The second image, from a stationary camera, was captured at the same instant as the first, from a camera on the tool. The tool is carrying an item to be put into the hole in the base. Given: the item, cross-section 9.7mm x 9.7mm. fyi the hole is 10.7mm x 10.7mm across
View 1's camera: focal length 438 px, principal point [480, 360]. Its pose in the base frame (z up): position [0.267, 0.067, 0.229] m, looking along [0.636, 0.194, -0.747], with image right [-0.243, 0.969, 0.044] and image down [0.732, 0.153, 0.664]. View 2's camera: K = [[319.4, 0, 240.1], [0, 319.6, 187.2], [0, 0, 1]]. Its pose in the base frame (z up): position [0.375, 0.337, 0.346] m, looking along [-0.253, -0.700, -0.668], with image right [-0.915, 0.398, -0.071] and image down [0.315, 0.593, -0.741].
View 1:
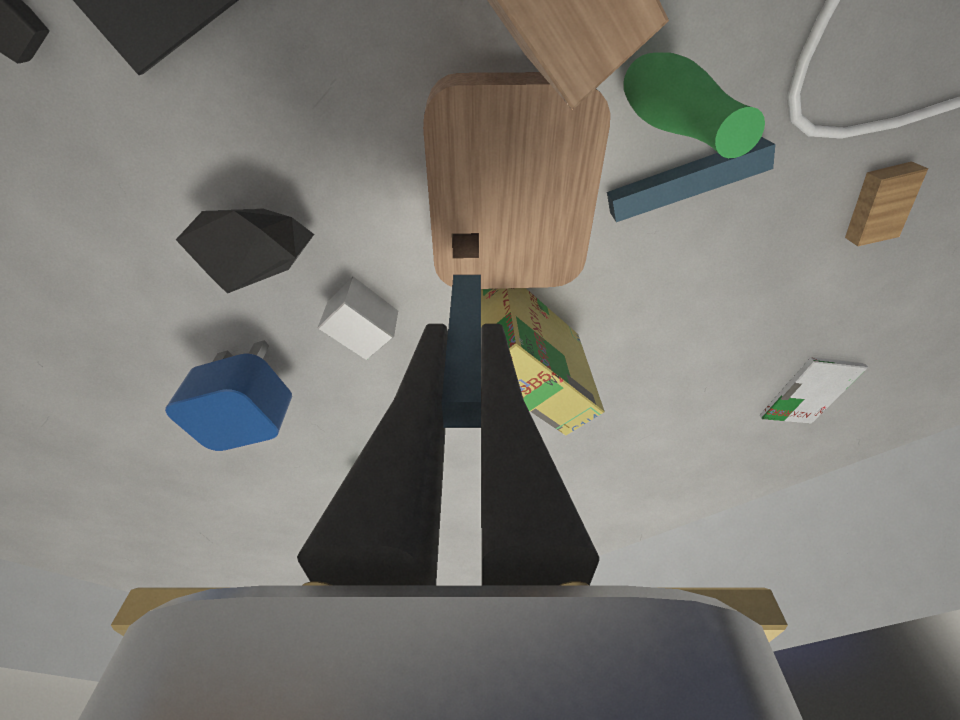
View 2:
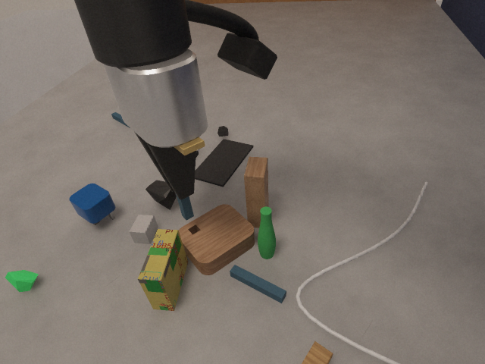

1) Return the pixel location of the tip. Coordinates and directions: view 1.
[467, 286]

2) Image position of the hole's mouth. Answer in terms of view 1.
[465, 246]

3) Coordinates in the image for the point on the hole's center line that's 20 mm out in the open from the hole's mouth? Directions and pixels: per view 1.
[466, 271]

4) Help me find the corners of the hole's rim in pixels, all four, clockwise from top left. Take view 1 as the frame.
[451, 233], [479, 233], [479, 257], [452, 258]

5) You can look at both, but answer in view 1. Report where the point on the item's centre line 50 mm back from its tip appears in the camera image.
[463, 383]

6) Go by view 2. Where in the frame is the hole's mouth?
[194, 229]

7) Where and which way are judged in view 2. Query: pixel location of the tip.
[188, 216]

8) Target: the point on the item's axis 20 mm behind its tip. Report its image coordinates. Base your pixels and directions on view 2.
[184, 202]

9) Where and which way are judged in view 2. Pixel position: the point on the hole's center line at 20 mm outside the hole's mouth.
[191, 217]

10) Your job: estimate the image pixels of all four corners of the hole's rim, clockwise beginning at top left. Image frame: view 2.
[187, 229], [195, 224], [200, 229], [192, 234]

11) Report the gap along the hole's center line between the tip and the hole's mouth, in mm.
25 mm

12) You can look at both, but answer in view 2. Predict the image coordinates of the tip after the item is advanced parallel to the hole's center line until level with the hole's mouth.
[192, 230]

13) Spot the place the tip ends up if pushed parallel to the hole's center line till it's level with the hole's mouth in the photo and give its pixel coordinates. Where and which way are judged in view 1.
[465, 252]

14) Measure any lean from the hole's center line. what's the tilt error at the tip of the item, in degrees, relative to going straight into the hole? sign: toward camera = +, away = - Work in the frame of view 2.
+3°

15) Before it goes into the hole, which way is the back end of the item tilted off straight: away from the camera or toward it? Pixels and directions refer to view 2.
The back end is tilted 3° away from the camera.
